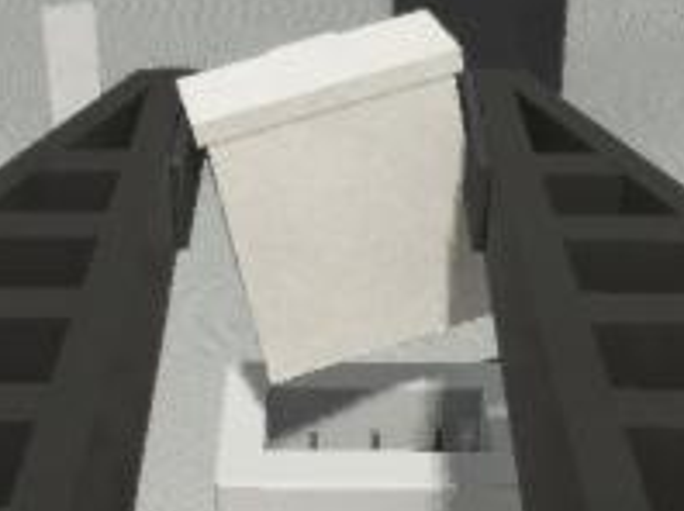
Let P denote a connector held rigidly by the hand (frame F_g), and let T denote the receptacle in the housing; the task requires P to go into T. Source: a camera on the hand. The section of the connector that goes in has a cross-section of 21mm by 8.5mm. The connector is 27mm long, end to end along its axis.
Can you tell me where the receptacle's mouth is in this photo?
(376, 418)
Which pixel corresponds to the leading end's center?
(370, 324)
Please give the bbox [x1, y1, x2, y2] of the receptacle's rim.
[262, 387, 492, 452]
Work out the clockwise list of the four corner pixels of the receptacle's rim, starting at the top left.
(267, 387), (483, 389), (492, 452), (262, 449)
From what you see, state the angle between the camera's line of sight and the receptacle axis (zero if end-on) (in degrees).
48 degrees
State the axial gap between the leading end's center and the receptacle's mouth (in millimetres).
9.8 mm
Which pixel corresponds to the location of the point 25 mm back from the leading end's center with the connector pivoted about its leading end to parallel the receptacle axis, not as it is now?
(376, 85)
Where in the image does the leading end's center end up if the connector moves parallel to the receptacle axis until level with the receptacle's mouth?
(368, 405)
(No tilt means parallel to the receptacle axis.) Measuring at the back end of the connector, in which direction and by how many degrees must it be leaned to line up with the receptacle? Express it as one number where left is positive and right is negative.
-11°
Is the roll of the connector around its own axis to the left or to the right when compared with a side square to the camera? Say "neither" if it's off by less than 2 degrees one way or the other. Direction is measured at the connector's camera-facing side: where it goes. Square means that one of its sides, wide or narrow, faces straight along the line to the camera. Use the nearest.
right
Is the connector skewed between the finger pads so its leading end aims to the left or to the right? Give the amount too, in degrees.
right, 11 degrees
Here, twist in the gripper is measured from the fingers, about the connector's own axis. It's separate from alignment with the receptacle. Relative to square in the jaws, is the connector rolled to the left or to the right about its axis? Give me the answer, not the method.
right
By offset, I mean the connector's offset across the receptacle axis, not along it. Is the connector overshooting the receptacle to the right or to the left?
left
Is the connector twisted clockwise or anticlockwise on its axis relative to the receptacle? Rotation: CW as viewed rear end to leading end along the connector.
anticlockwise
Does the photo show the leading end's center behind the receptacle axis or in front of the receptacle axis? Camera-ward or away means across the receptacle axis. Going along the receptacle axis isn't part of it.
behind
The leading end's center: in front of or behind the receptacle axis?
behind
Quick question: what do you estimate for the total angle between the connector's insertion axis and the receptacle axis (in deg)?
11 degrees
